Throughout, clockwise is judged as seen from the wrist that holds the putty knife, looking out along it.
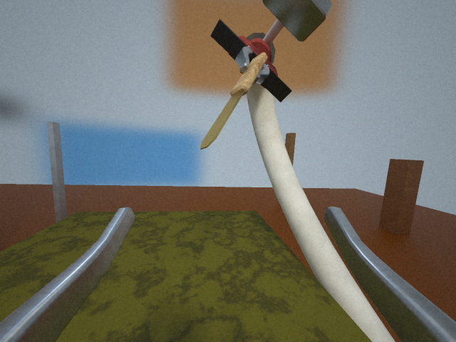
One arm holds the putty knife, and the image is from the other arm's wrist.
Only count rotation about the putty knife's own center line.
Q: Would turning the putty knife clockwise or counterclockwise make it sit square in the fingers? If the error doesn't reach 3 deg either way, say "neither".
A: Clockwise
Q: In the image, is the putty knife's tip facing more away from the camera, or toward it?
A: Toward
